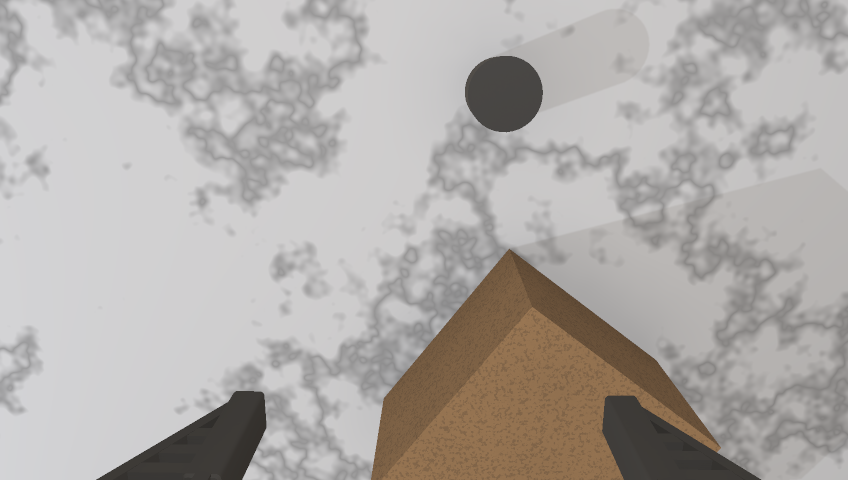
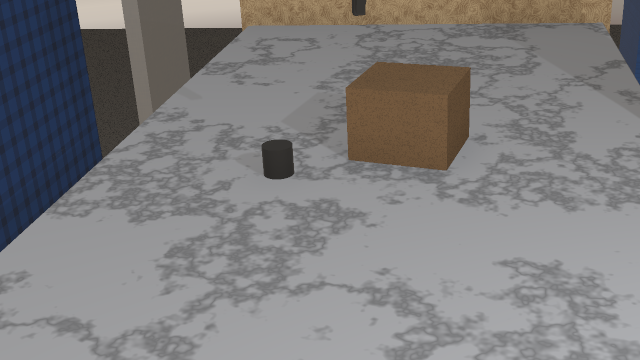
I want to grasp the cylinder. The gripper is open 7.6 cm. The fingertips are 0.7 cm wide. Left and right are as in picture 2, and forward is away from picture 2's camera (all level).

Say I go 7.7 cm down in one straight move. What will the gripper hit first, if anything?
Nothing
